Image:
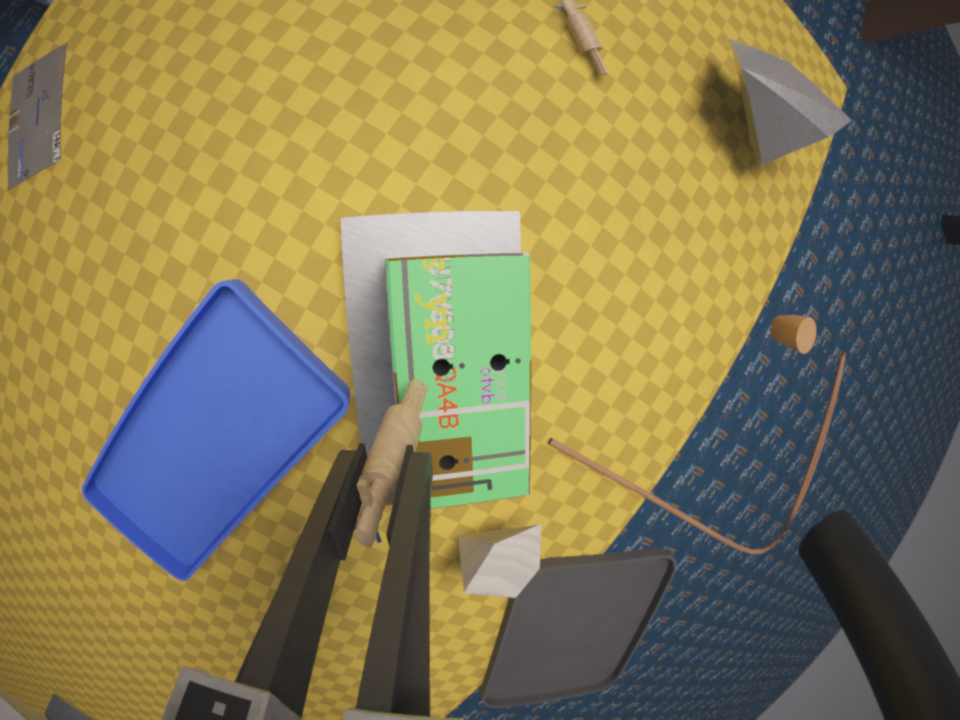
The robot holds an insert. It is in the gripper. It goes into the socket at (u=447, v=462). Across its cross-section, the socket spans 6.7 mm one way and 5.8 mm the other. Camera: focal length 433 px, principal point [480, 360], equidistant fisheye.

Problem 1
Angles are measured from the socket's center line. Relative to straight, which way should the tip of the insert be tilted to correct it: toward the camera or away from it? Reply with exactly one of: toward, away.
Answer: away

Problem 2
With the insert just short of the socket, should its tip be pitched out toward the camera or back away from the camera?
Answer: Back away from the camera

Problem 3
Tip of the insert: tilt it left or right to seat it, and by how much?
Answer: Left by 23°

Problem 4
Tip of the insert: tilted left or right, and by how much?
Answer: Right by 23°

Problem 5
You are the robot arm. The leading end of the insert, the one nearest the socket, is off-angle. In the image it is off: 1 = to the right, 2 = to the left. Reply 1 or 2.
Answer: 1

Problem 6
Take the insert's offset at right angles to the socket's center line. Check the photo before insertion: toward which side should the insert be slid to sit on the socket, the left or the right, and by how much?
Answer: The right, 3 mm

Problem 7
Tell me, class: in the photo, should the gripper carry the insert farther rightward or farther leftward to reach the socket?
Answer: It should carry it farther rightward.

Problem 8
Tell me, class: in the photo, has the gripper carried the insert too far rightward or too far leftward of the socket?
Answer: It has carried it too far leftward.

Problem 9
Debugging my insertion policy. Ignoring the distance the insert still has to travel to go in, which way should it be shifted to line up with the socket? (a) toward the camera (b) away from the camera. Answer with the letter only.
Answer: b

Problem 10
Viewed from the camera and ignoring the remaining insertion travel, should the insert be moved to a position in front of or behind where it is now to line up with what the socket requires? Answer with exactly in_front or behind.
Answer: behind

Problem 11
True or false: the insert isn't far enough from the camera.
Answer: True
